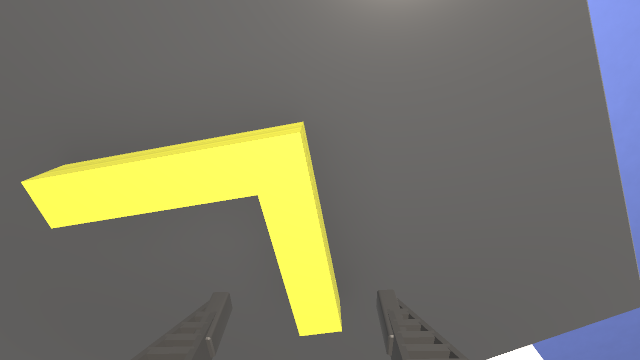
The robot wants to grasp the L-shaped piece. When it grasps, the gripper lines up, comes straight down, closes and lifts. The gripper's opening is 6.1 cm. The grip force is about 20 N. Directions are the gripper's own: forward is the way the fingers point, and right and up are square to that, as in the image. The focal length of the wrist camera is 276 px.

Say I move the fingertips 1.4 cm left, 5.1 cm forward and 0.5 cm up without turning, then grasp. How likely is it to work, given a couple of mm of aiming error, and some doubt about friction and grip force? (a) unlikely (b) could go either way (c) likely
c

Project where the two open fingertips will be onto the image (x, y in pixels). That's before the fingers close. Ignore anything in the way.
(232, 225) and (337, 223)

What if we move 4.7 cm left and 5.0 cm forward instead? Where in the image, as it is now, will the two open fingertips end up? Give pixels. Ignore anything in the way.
(178, 234) and (281, 232)
